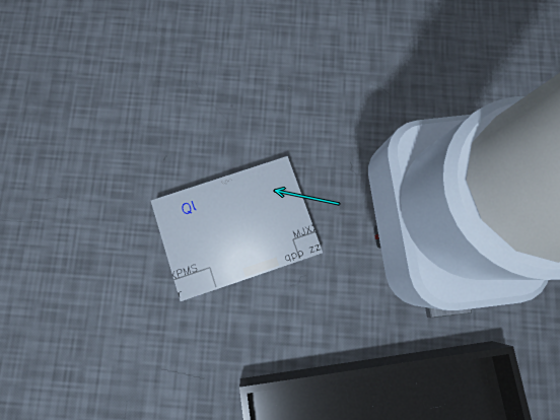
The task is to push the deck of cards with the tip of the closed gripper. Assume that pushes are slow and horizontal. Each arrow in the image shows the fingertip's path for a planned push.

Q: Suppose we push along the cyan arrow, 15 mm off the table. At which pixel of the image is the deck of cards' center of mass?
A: (236, 228)

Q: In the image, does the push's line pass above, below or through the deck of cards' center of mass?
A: Above it

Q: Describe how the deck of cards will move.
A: It slides, and turns counterclockwise by about 10° (seen from above).
